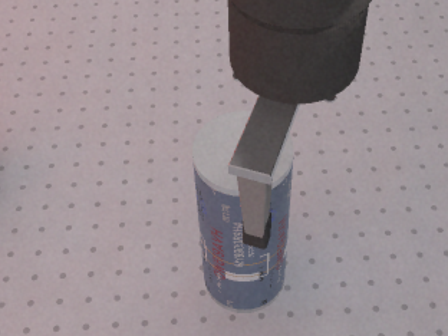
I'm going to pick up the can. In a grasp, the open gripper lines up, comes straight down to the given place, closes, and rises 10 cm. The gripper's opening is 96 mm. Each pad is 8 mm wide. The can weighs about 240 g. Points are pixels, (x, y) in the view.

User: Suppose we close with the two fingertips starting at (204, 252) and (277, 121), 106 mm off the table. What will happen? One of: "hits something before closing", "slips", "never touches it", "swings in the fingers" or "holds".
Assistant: holds
